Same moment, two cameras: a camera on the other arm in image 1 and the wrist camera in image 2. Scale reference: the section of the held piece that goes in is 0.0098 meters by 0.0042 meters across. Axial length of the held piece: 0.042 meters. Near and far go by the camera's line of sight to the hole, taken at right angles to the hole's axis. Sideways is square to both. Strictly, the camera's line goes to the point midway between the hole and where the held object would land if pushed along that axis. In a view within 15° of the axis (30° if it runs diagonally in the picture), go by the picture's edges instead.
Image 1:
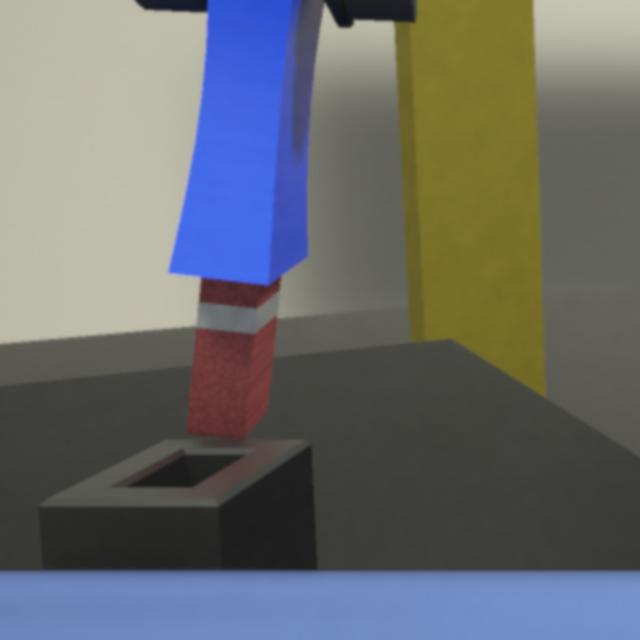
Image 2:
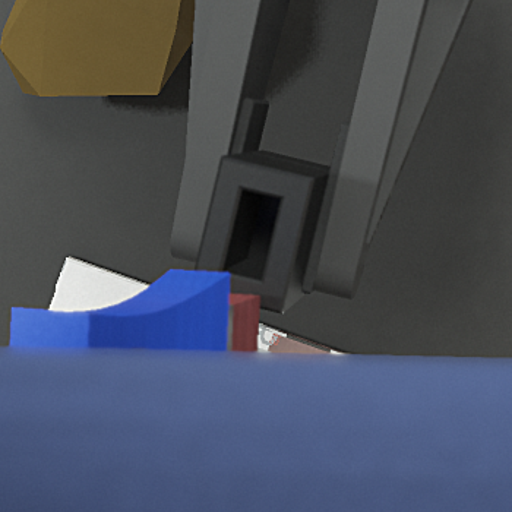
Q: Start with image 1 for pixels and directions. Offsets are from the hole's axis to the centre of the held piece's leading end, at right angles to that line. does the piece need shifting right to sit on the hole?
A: no

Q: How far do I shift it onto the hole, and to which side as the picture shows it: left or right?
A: 3 mm to the left

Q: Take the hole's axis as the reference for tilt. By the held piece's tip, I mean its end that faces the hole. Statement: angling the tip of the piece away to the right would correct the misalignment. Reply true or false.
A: true

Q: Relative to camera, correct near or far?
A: Near

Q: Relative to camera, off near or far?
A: Far

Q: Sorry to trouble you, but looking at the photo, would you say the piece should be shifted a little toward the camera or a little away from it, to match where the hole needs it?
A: toward
